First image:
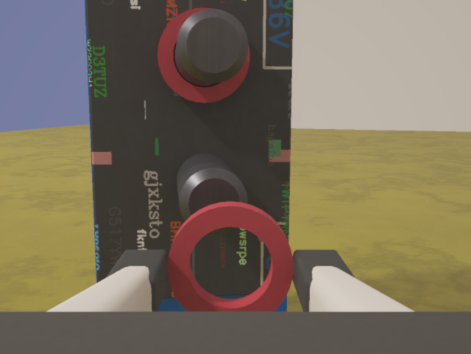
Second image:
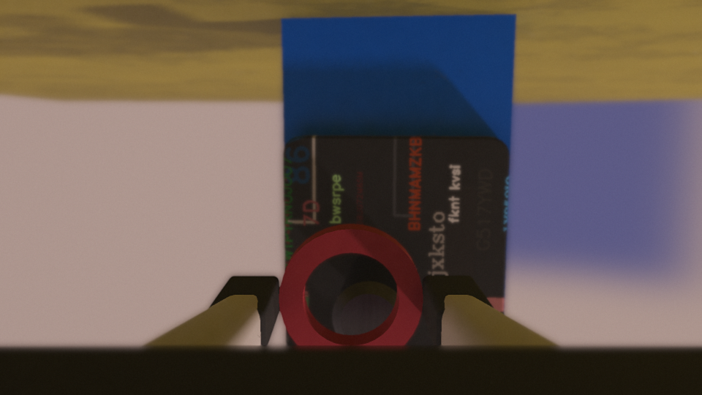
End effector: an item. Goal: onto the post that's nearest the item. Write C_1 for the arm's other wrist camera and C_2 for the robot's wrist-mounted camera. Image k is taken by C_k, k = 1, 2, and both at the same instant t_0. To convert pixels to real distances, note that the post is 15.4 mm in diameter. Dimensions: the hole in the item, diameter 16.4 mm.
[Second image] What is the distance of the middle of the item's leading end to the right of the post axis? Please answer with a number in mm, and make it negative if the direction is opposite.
-5.0
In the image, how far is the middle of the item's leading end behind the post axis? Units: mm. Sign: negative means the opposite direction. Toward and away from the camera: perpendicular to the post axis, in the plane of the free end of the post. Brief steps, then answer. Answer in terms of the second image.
The second image: leading end at (350, 291), post at (369, 322)
The first image: leading end at (230, 260), post at (214, 203)
Let g be the gap along the axis, d the offset away from the second image's camera, and s the offset to the right in the second image
s ≈ -5.0 mm
In the second image it looks -4.4 mm out along the axis: 0.35 g + 0.94 d + 0.06 s = -4.4
In the first image it looks 11.9 mm out along the axis: 0.22 g - 0.75 d - 0.62 s = 11.9
Solving: g = 11.1 mm, d = -8.5 mm
Answer: -8.5
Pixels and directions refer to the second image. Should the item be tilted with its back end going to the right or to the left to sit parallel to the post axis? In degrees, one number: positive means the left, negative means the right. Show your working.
Leading end at (350, 291)
10 mm back along its center line: (350, 309)
If it were straight, that would be at (343, 309)
The difference has a component of 7.1 px to the right
At about 6.21 px/mm, that's 7.1 / 6.21 = 1.1 mm
Its back end leans asin(1.1 / 10) = 6° that way, so its leading end points to the left
Answer: 6
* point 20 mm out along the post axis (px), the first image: (223, 225)
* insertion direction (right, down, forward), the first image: [-0.12, -0.16, 0.98]
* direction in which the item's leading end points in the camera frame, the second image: [0.00, -0.15, 0.99]
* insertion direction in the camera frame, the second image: [0.12, -0.14, 0.98]
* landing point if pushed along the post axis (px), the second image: (357, 274)
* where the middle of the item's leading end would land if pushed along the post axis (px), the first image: (224, 245)
